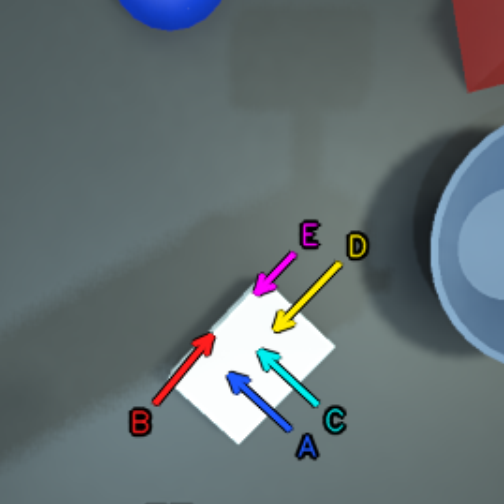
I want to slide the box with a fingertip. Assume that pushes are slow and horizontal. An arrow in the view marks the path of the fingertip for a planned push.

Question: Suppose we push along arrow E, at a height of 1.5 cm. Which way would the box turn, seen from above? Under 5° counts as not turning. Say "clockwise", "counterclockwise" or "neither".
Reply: counterclockwise
